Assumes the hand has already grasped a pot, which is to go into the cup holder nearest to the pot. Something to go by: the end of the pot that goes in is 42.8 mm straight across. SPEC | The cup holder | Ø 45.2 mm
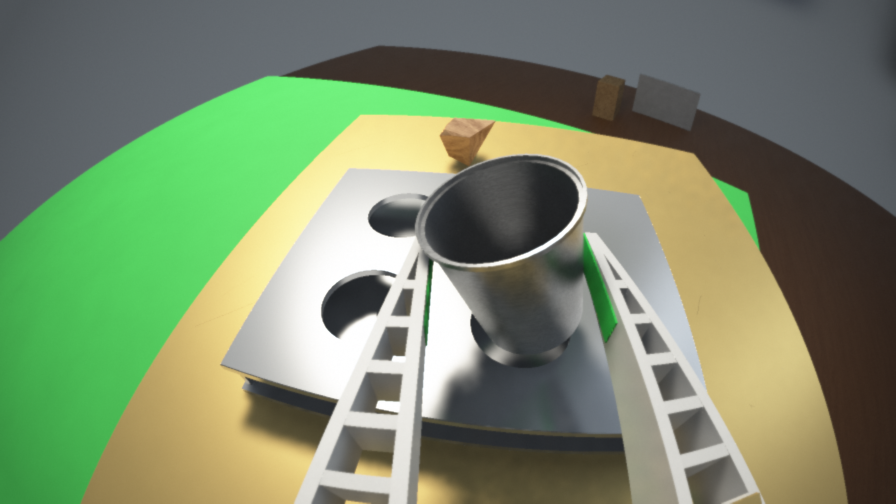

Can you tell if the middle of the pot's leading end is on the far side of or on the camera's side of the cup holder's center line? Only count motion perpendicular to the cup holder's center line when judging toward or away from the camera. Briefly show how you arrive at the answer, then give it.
Leading end at [532, 310], cup holder at [521, 323]
Gap along the axis ≈ 8.3 mm
Pushed straight in, it lands at [529, 322]
Its miss has a component of 2.9 px away from the camera
Scale that way ≈ 1.8 px/mm
Offset = 2.9 / 1.8 = 1.6 mm
Answer: far side

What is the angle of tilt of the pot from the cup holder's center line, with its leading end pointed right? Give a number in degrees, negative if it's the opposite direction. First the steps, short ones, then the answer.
Leading end at [532, 310]
50 mm back along its center line: [504, 220]
If it were straight, that would be at [555, 213]
The difference has a component of 48.5 px left
At about 3.05 px/mm, that's 48.5 / 3.05 = 15.9 mm
Its top leans asin(15.9 / 50) = 19° that way, so its leading end points right
Answer: 19
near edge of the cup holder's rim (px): [509, 366]
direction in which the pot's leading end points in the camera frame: [0.34, 0.70, 0.63]
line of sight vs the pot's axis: 37 degrees
